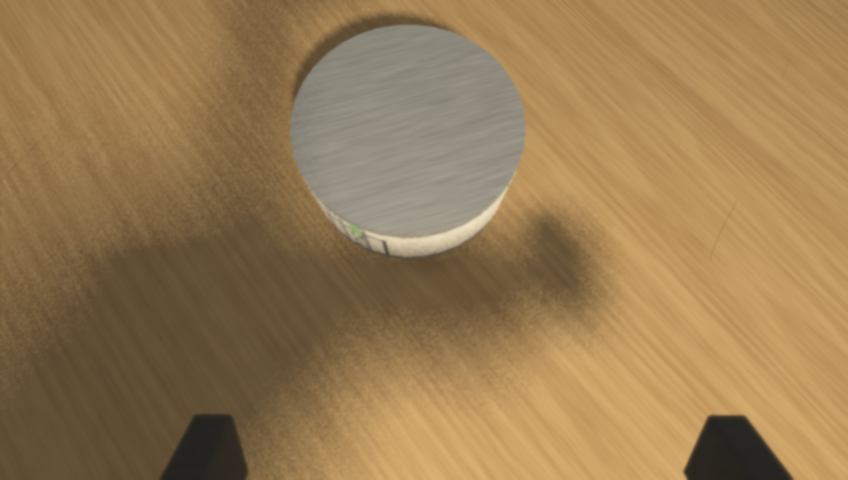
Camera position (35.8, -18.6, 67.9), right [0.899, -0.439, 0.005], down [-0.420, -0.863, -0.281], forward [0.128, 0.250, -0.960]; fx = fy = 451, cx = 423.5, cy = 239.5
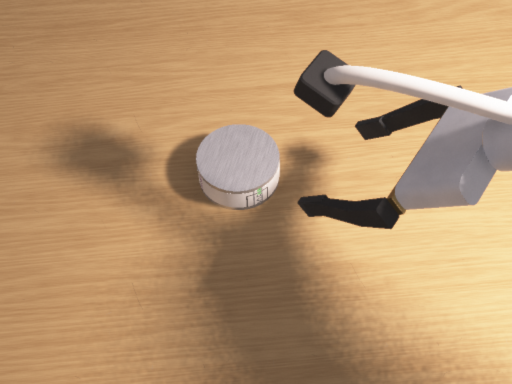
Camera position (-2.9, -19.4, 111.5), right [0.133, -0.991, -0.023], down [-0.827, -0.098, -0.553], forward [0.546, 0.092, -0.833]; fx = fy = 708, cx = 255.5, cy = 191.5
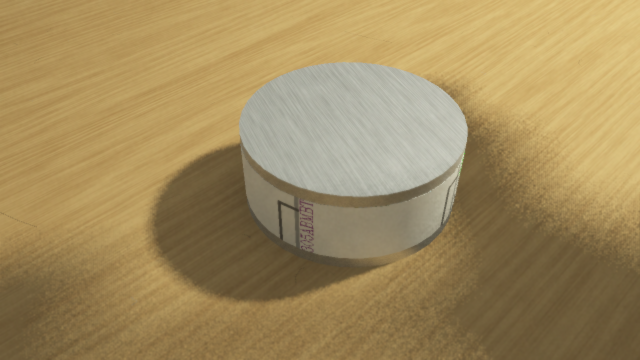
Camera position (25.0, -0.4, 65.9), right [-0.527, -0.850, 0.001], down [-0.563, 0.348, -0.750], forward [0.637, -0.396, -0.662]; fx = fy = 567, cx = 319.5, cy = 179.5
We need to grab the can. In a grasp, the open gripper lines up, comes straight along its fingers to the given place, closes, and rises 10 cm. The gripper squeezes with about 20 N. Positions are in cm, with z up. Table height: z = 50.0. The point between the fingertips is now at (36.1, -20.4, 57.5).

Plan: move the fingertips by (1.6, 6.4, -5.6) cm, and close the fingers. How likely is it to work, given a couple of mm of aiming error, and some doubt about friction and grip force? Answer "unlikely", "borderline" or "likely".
unlikely

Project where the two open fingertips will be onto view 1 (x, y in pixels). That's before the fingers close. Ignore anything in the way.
(283, 230) and (541, 231)

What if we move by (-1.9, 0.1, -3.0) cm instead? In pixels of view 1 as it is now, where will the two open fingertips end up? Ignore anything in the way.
(216, 457) and (570, 458)
